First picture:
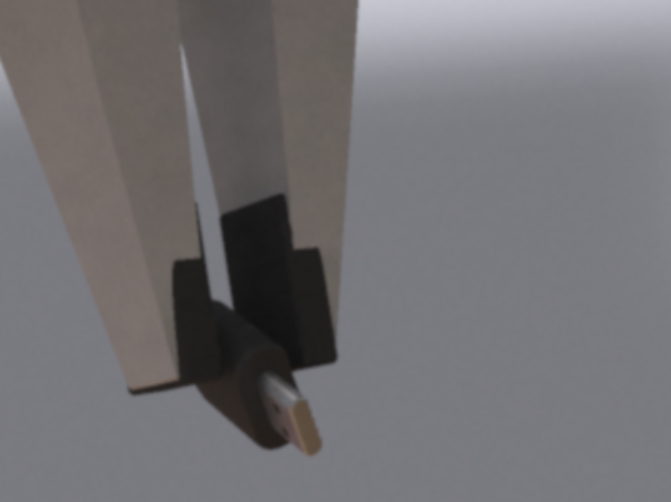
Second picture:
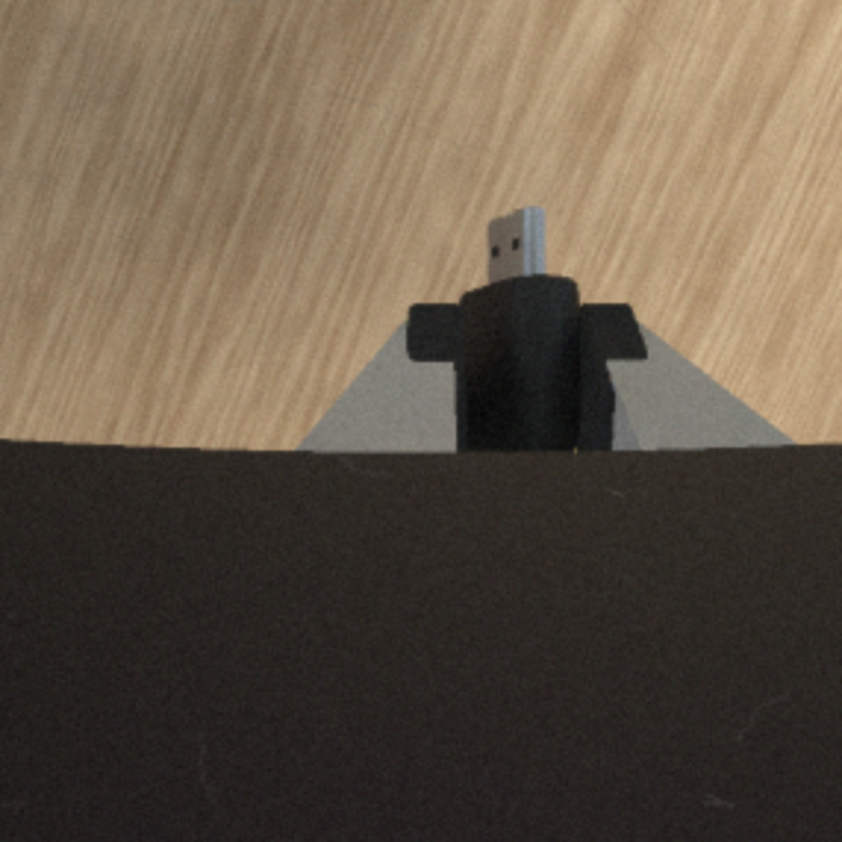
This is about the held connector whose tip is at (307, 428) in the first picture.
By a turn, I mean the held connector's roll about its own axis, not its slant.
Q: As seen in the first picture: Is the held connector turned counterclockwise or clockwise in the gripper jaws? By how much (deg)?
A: 29° counterclockwise
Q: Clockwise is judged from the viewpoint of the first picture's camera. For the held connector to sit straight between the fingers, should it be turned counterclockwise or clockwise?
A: clockwise
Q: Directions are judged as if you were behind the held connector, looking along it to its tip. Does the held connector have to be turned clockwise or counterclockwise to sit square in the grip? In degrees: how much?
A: 29° counterclockwise
